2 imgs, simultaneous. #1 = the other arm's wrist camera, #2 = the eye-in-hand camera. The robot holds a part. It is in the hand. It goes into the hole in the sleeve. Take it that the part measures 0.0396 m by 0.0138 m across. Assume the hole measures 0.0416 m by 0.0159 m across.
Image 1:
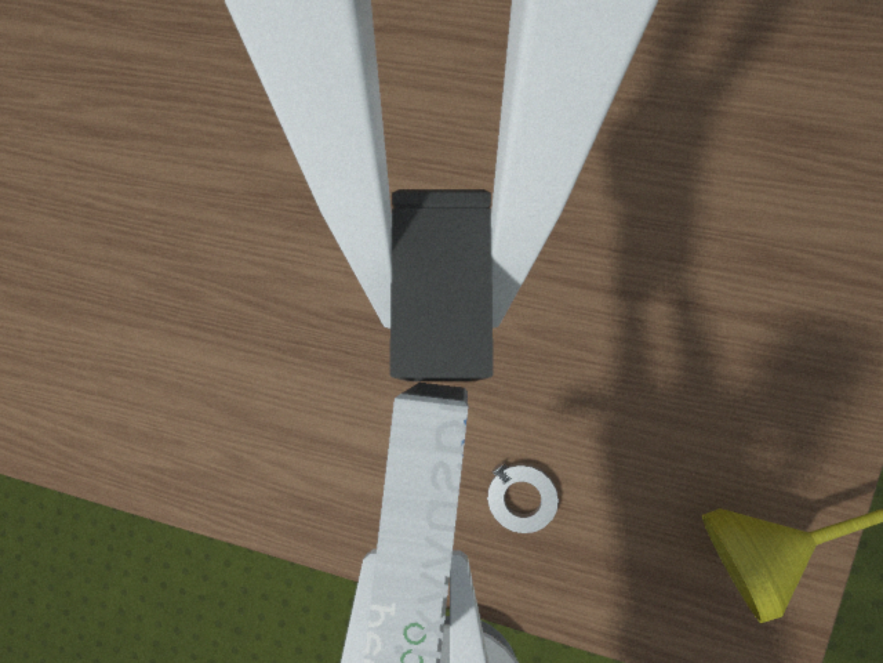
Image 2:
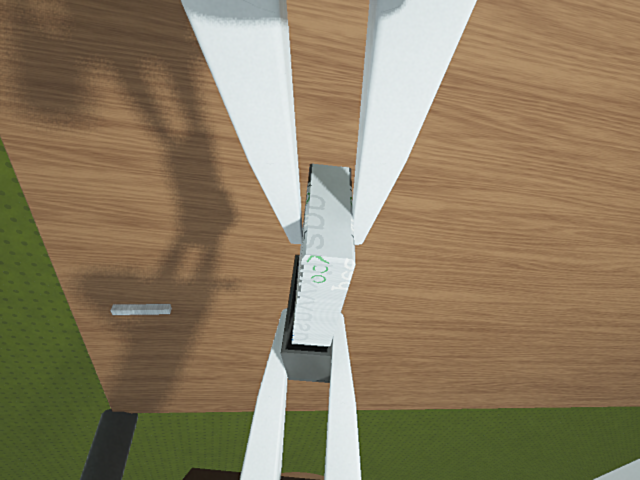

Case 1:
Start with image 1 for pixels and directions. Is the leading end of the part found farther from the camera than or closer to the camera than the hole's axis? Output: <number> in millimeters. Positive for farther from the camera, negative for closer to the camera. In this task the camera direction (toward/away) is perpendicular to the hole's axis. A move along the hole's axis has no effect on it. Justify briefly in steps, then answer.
Image 1: leading end at (437, 390), hole at (441, 380)
Image 2: leading end at (313, 298), hole at (311, 300)
Let g be the gap along the axis, d the offset away from image 1's camera, and s the offset to the right in image 1
s ≈ -0.8 mm
In image 1 it looks 2.3 mm out along the axis: 1.0 g + 0.02 d = 2.3
In image 2 it looks 0.7 mm out along the axis: 0.45 g + 0.88 d + 0.14 s = 0.7
Solving: g = 2.3 mm, d = -0.3 mm
=> -0.3
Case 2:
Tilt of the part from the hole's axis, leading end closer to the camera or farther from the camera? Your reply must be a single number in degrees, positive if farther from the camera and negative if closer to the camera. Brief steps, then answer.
If it were straight, the part would be seen about 90° from end-on
It's seen about 95° from end-on
Its back end leans 95 - 90 = 5° farther from the camera, so its leading end points closer to the camera
=> -5
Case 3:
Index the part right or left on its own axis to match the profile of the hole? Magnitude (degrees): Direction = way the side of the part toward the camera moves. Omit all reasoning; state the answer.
right, 3 degrees
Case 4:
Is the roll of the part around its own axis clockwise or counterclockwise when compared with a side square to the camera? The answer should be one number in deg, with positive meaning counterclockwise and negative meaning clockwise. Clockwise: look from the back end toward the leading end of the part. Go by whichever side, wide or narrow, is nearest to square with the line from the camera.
+3
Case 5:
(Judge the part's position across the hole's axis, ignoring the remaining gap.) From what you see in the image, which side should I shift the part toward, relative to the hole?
The right
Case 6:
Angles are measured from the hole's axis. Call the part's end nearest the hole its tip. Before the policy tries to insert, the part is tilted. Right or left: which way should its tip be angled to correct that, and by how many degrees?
Left, 6 degrees
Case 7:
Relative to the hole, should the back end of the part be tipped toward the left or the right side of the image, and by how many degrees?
Toward the right side, 6 degrees
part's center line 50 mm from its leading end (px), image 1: (412, 614)
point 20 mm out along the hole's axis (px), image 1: (441, 470)
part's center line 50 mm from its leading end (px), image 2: (329, 210)
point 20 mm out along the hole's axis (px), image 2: (309, 275)
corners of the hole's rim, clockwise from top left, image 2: (297, 257), (333, 259), (327, 352), (285, 349)
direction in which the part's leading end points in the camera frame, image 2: [-0.11, 0.65, 0.76]
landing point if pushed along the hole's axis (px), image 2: (313, 301)
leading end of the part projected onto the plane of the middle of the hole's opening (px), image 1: (437, 380)
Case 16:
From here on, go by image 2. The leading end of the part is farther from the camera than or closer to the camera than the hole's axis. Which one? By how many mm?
closer, 0.4 mm
